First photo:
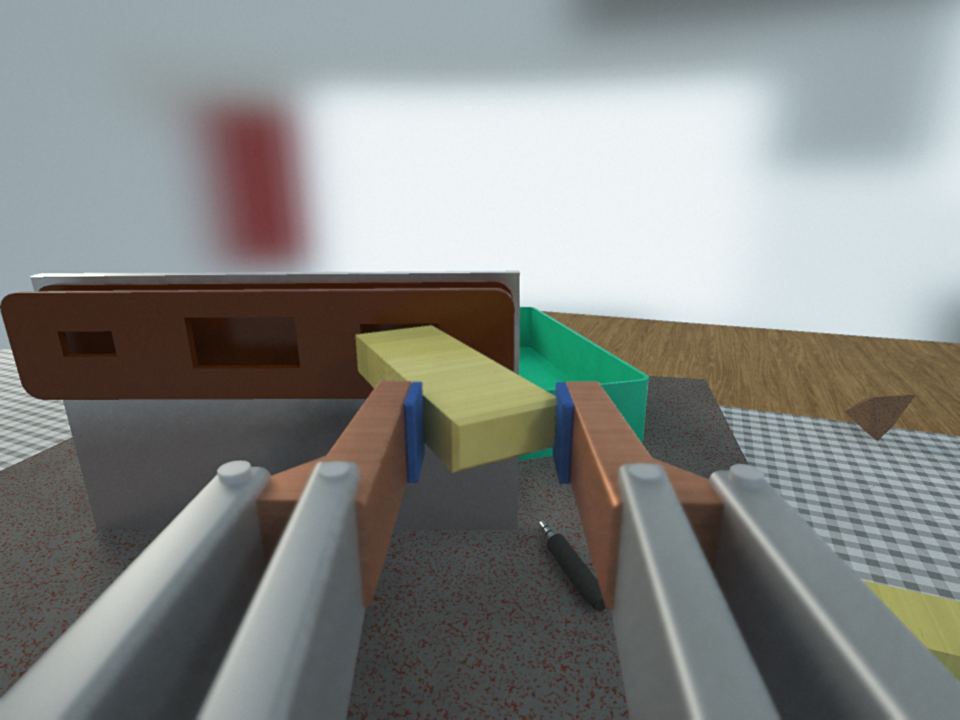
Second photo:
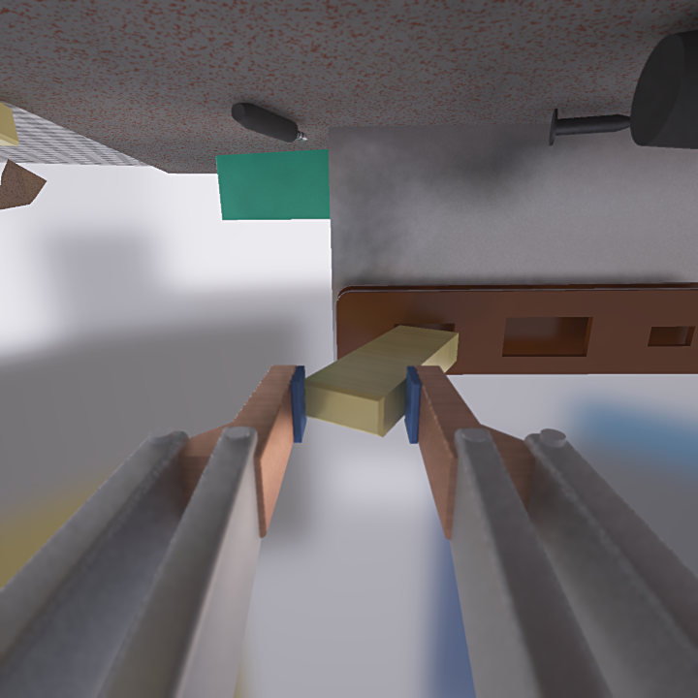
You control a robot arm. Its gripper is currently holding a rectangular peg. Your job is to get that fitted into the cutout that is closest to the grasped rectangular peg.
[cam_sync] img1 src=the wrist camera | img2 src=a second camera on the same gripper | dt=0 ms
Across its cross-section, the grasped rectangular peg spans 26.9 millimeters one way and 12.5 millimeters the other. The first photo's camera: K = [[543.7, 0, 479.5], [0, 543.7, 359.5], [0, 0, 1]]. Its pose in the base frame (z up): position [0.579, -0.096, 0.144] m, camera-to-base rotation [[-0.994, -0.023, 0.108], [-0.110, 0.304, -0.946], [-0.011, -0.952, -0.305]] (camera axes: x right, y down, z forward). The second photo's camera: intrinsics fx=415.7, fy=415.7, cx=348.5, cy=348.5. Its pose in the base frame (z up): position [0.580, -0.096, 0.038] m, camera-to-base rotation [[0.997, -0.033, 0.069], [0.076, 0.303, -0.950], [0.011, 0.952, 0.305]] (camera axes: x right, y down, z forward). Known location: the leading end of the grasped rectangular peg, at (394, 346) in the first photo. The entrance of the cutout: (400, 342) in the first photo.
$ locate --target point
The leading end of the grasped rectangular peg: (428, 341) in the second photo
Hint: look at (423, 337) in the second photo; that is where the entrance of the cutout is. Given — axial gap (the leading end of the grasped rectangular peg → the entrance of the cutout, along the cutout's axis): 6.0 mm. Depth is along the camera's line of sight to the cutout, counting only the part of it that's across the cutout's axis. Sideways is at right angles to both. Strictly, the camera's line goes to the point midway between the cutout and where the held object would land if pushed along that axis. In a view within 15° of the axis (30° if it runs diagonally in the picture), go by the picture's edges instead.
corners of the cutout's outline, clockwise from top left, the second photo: (393, 323), (455, 323), (453, 351), (393, 351)
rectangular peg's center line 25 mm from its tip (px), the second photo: (407, 357)
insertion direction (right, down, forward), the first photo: [0.02, -0.30, 0.95]
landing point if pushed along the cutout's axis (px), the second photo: (426, 338)
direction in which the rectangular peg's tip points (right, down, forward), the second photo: [0.49, -0.26, 0.83]
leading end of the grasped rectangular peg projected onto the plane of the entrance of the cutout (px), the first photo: (397, 342)
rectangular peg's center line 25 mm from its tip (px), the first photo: (421, 367)
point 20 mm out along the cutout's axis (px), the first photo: (390, 359)

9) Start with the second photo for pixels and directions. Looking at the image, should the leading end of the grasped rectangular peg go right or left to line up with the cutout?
left

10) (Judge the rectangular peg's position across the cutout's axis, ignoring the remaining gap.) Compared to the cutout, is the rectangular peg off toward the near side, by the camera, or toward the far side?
Toward the far side, 0.6 mm.

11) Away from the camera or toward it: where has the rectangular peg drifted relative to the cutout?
Away from it

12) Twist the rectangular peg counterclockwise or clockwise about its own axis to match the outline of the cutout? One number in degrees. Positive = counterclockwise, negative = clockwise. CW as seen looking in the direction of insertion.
1
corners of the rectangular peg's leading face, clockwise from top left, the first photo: (358, 337), (427, 328), (428, 355), (360, 366)

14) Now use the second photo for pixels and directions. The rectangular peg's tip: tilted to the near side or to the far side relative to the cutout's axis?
far side

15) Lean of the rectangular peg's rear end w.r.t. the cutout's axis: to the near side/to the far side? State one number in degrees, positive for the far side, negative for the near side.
-16
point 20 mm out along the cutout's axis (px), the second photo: (431, 351)
